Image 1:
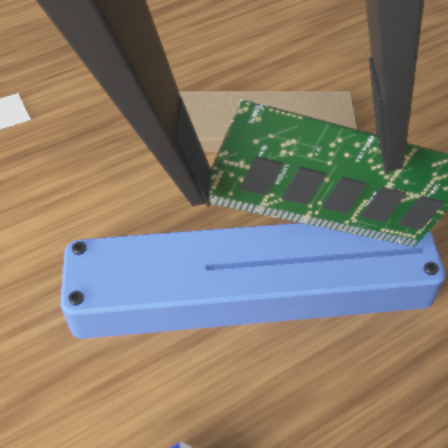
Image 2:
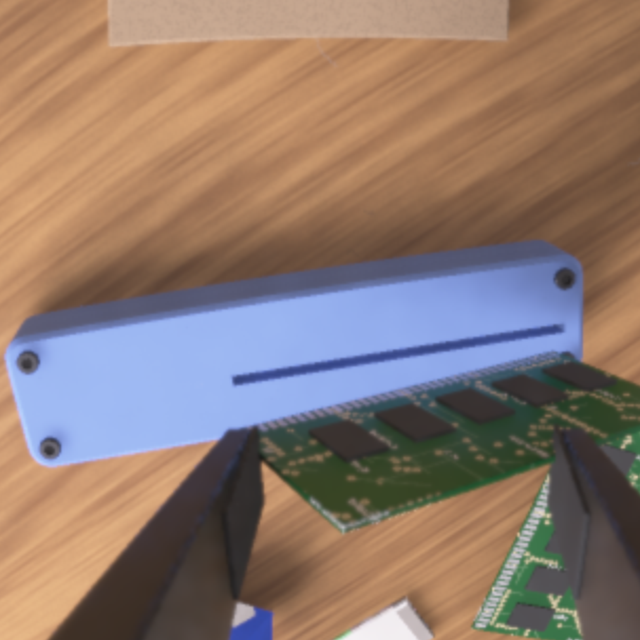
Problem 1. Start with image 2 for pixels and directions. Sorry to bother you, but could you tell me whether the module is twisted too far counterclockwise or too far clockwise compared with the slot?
Clockwise
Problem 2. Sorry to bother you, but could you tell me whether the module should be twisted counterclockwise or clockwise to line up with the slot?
Counterclockwise
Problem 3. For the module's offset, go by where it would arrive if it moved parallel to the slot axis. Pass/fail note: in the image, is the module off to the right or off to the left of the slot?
Off to the left
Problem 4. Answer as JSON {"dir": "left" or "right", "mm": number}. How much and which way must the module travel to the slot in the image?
{"dir": "right", "mm": 3.7}
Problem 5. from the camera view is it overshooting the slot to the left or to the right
to the left
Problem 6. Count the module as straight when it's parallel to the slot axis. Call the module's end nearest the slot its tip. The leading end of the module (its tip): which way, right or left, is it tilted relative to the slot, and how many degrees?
Left, 19°
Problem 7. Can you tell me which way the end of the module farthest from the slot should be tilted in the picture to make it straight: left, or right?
Left
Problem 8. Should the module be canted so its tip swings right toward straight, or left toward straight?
Right
